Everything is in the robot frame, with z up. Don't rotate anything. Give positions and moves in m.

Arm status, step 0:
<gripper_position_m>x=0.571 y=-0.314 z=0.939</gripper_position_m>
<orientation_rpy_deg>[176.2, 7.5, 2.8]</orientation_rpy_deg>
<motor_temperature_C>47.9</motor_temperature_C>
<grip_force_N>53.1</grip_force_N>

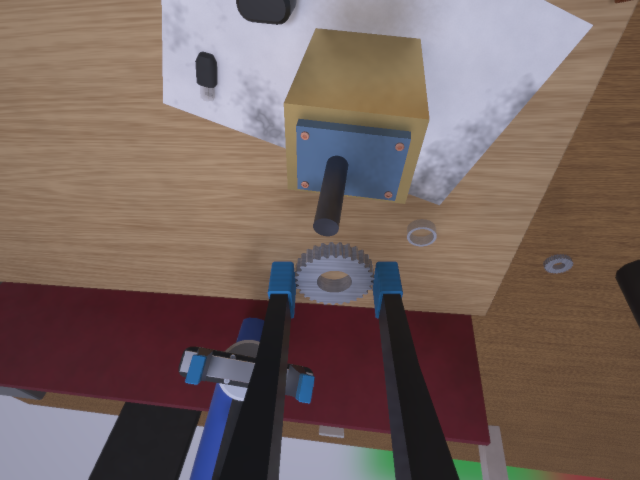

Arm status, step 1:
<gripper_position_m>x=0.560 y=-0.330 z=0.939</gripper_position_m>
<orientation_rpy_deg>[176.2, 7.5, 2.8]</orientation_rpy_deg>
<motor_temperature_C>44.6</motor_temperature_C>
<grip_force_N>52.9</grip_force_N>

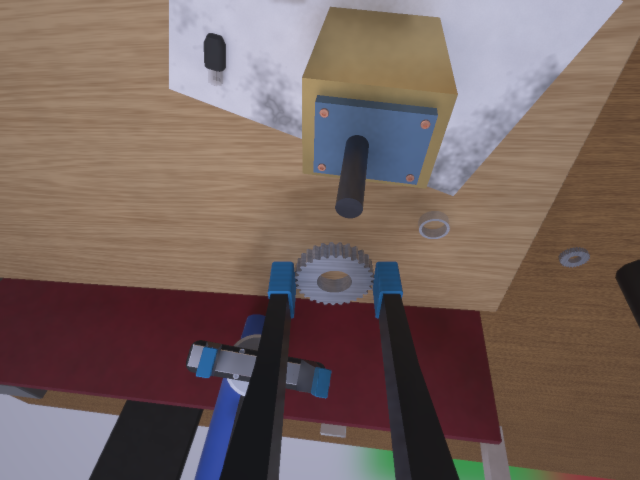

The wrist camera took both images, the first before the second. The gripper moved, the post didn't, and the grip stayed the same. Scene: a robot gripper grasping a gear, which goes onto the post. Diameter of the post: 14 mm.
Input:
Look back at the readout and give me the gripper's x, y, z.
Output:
x=0.560 y=-0.330 z=0.939
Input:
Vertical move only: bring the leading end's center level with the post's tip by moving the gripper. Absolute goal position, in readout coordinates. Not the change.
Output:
x=0.560 y=-0.330 z=0.899
